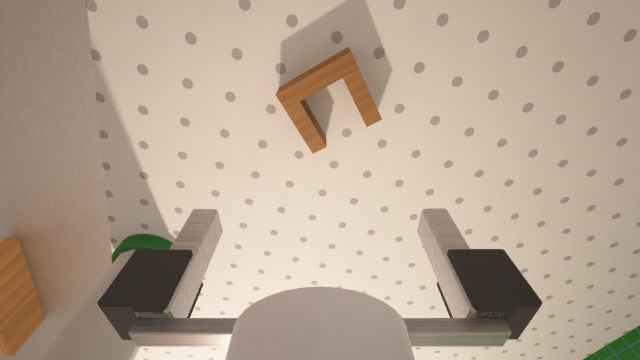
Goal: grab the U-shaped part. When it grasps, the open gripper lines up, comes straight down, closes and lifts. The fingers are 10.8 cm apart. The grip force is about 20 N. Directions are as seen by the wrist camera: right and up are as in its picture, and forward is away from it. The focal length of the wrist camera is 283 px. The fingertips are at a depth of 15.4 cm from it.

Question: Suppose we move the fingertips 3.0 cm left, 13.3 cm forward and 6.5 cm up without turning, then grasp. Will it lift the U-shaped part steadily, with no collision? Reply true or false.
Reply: true

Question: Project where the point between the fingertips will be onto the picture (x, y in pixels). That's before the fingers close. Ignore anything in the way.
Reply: [290, 137]

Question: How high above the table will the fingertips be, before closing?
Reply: 0.7 cm

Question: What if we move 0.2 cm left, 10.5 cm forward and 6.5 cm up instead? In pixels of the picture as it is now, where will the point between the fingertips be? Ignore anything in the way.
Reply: [317, 133]

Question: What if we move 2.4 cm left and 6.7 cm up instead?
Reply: [276, 98]

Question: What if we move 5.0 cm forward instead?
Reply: [319, 210]

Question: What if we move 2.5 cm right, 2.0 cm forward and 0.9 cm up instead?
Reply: [360, 200]

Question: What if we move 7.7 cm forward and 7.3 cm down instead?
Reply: [319, 296]

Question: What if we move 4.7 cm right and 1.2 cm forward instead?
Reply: [399, 217]

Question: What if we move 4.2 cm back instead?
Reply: [319, 235]

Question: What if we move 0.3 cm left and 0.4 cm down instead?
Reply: [314, 227]
